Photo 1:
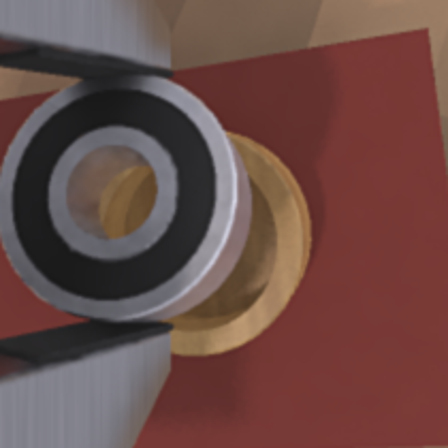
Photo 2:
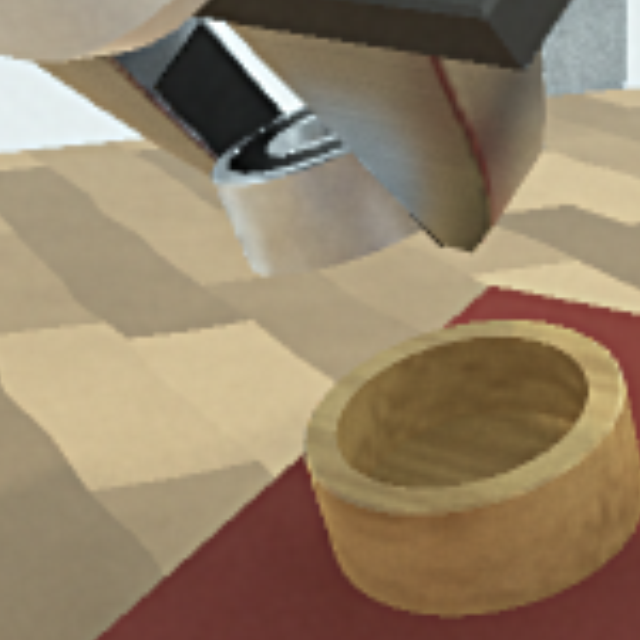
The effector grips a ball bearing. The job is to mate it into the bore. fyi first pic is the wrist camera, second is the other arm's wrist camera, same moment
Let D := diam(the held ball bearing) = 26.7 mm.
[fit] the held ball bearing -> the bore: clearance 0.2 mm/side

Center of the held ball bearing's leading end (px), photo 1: [139, 207]
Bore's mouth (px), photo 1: [186, 241]
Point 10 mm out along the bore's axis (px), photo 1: [168, 248]
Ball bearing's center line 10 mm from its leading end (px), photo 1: [111, 191]
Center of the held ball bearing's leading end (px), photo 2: [369, 212]
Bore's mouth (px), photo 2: [460, 408]
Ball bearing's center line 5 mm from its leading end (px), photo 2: [351, 169]
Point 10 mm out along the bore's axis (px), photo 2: [439, 329]
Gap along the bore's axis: 22.5 mm
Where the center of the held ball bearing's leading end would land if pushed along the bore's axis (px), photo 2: [419, 392]
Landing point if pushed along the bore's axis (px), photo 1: [187, 199]
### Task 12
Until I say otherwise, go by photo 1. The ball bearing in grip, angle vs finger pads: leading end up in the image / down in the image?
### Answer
Down
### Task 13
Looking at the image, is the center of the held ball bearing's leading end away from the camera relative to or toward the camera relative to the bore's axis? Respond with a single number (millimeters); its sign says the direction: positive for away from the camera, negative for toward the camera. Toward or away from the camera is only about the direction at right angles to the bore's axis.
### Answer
-1.9
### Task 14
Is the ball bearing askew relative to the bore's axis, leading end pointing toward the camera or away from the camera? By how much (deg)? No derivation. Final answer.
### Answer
Away, 5 degrees
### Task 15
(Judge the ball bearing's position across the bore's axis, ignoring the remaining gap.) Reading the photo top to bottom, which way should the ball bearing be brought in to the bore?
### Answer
Toward the bottom
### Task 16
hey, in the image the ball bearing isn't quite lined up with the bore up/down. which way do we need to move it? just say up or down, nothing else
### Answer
down
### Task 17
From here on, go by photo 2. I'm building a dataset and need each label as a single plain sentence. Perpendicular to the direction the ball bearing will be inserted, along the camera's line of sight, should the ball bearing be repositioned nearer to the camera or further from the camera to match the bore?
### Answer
It should be repositioned nearer to the camera.
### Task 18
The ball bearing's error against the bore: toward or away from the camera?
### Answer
Away
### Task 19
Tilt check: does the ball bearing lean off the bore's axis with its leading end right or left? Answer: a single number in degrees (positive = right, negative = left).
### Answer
7
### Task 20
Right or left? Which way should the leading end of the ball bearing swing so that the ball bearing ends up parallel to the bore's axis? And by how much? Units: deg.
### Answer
Left, 7 degrees
